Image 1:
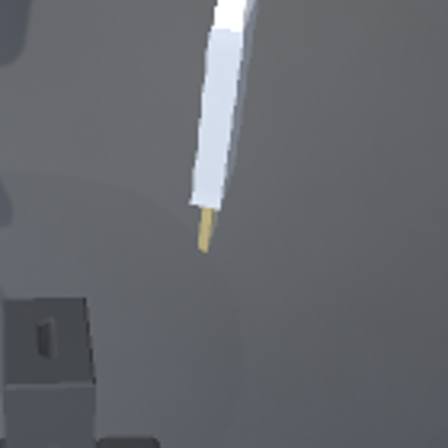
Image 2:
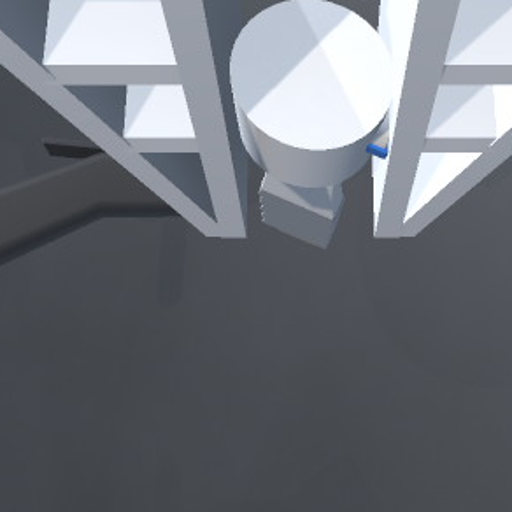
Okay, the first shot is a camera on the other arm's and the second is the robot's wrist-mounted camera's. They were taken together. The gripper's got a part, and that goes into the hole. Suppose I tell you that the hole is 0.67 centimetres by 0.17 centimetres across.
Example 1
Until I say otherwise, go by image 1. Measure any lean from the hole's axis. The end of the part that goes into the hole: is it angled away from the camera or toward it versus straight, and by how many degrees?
Away from the camera, 5°
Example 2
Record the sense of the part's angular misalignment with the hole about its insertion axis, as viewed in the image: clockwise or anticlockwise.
clockwise
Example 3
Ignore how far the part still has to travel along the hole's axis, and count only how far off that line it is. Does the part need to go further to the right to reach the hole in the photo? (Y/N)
N
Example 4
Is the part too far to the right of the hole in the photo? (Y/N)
Y
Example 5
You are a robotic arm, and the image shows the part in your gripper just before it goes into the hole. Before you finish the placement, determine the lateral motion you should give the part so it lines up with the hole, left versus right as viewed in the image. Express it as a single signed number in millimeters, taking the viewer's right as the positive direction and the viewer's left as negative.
-19.1 mm
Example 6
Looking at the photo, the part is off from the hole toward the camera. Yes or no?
No
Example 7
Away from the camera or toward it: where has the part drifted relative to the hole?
Away from it
